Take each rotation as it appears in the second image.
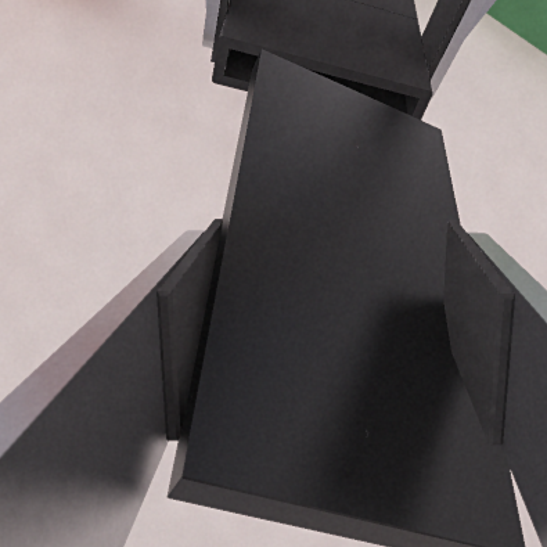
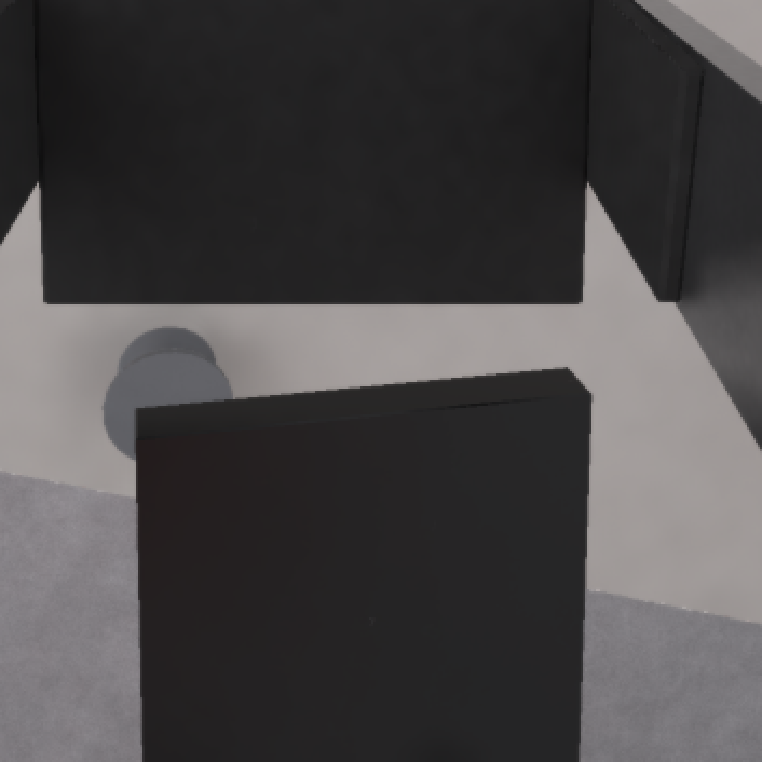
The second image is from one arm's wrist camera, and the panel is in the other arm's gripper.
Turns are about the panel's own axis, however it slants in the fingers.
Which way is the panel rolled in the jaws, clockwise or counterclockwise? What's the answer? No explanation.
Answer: counterclockwise
